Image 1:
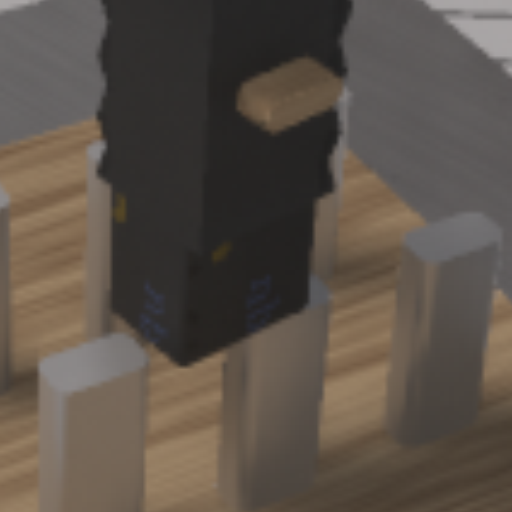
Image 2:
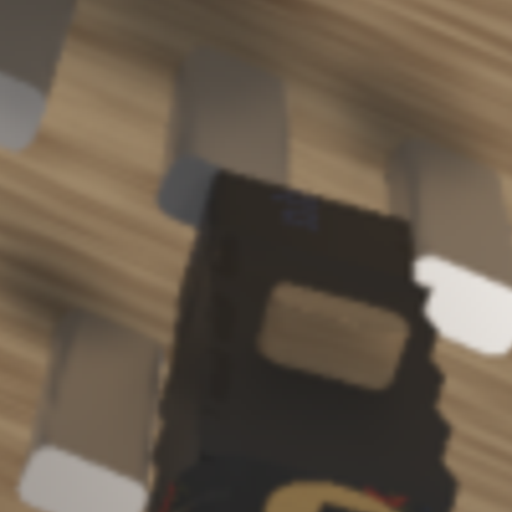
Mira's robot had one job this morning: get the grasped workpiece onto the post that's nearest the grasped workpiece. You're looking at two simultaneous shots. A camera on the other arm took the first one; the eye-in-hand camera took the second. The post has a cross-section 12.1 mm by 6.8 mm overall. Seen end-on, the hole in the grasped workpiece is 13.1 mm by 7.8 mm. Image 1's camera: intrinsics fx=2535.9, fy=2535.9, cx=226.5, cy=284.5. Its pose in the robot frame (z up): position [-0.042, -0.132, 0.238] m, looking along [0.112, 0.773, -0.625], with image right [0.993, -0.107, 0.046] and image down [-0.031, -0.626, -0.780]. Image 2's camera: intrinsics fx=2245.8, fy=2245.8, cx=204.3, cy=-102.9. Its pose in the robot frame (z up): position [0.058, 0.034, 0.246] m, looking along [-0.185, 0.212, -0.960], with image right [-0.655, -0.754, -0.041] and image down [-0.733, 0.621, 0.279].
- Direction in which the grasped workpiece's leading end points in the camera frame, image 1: [-0.05, 0.78, 0.62]
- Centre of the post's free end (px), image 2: (222, 204)
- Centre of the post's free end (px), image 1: (279, 297)

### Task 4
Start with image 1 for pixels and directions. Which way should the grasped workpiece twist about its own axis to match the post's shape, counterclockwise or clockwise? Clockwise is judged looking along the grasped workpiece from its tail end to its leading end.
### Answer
Clockwise
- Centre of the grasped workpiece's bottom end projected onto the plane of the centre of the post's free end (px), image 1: (208, 308)
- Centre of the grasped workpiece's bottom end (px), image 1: (209, 307)

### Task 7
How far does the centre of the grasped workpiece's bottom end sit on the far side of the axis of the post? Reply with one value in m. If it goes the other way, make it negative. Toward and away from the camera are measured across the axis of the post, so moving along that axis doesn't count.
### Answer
-0.0029

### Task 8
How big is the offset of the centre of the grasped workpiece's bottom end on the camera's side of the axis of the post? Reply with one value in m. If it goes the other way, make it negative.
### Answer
0.0029
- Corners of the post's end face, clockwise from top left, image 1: (220, 296), (307, 266), (338, 298), (251, 329)
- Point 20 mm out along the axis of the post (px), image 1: (290, 159)
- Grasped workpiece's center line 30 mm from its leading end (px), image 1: (220, 94)
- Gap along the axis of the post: 0.0001 m
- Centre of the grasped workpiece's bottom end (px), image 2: (294, 259)
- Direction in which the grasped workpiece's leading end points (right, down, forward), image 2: [0.04, -0.28, 0.96]
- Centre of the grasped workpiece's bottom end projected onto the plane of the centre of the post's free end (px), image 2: (294, 258)
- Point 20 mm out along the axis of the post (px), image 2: (215, 300)
